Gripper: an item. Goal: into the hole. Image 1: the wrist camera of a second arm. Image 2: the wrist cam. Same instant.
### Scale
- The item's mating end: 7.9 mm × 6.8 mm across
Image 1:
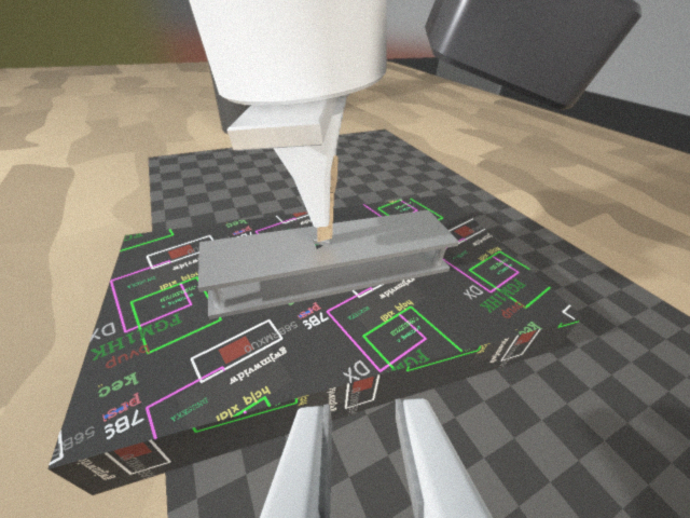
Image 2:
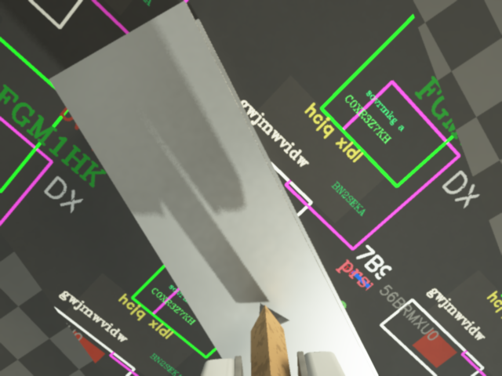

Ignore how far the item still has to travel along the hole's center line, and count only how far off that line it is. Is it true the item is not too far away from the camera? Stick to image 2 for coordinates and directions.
Yes
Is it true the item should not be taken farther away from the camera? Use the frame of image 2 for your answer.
No
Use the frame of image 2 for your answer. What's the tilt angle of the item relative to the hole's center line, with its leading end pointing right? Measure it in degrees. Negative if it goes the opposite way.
-1.2
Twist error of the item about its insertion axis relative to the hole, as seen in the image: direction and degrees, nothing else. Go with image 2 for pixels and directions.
clockwise 22.2°
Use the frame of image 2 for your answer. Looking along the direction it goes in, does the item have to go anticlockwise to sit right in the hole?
Yes
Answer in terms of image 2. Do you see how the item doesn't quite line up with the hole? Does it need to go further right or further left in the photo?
It needs to go further right.
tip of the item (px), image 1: (323, 238)
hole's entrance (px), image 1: (319, 243)
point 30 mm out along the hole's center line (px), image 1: (319, 189)
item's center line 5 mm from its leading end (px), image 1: (323, 229)
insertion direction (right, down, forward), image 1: [-0.05, 0.76, 0.65]
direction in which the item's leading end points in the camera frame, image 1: [-0.06, 0.75, 0.66]
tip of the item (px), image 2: (266, 320)
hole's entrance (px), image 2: (268, 319)
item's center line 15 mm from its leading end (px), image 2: (270, 366)
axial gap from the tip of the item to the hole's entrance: 3.2 mm
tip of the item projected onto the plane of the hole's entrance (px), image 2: (265, 312)
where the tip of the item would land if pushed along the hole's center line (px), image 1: (323, 243)
